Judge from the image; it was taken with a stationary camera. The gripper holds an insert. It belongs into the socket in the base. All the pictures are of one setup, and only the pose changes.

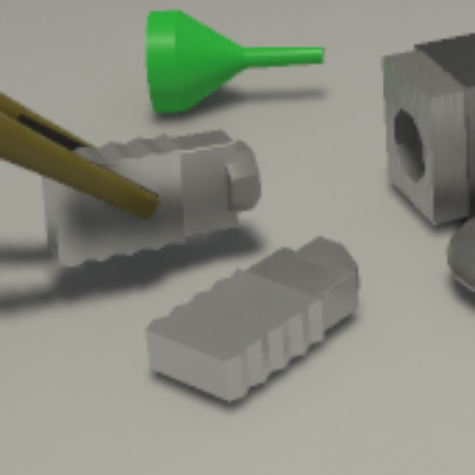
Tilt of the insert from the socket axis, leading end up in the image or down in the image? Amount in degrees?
Down, 2°

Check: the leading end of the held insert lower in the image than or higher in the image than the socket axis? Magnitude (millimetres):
Higher, 2 mm

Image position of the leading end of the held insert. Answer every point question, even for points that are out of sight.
(249, 174)

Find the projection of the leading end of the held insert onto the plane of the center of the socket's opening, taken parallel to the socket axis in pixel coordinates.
(402, 139)

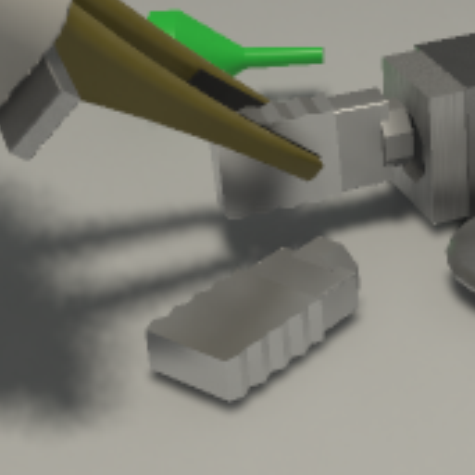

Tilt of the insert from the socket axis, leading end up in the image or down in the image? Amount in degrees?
Down, 1°

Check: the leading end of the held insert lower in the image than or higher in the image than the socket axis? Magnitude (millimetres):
Higher, 5 mm

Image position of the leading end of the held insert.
(404, 130)

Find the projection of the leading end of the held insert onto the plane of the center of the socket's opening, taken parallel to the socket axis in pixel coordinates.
(407, 129)

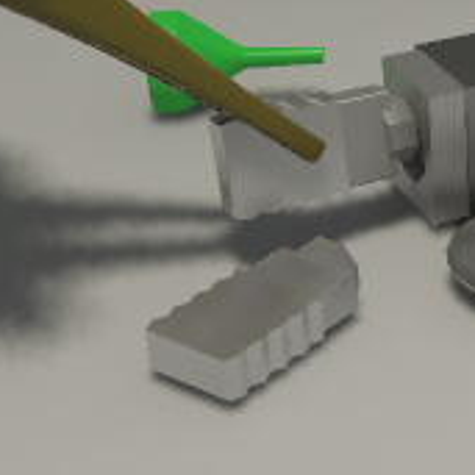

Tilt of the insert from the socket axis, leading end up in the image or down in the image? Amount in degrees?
0°

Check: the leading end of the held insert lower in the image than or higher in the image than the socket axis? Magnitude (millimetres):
Higher, 6 mm

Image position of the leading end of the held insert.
(404, 125)

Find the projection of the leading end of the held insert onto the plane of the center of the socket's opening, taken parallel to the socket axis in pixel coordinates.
(408, 125)

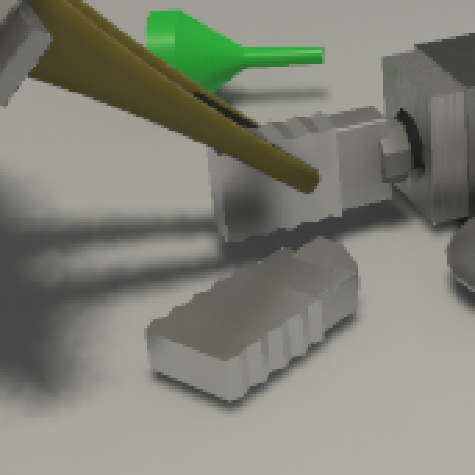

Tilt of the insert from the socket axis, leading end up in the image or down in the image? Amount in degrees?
0°

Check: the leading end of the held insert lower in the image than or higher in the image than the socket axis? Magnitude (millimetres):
0 mm

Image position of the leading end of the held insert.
(399, 147)

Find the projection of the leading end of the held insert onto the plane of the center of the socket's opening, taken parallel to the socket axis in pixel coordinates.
(409, 145)

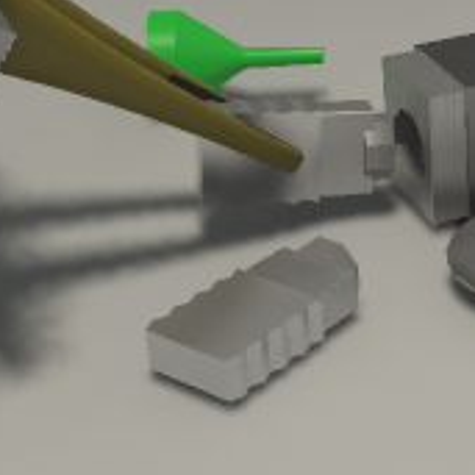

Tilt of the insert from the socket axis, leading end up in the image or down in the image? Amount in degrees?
Down, 10°

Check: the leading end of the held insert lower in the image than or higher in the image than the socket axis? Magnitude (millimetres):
Higher, 1 mm

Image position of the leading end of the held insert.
(388, 145)

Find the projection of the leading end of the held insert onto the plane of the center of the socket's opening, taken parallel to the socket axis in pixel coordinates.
(399, 143)

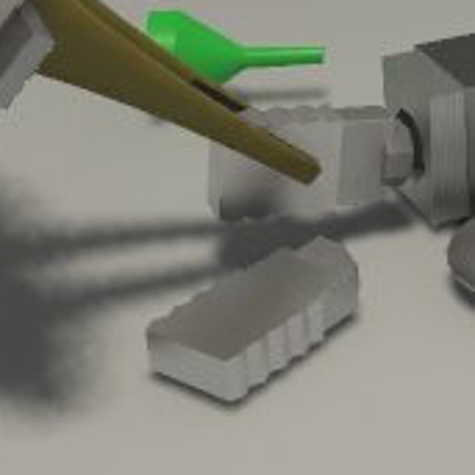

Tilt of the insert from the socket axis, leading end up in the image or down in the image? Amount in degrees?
Down, 8°

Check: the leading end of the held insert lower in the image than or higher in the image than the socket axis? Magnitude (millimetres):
Lower, 1 mm

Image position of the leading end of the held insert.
(401, 151)

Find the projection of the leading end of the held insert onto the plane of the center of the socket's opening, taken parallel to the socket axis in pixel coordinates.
(414, 148)
